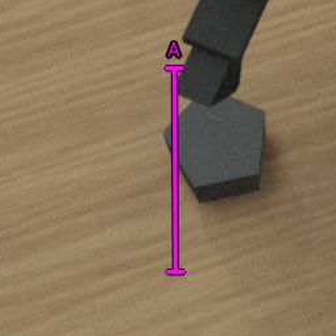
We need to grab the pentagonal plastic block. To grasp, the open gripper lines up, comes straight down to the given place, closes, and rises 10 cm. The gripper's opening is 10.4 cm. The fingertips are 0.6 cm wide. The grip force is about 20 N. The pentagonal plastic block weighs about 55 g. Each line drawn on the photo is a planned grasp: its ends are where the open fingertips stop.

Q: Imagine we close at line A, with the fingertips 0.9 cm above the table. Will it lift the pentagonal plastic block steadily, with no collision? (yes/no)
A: no
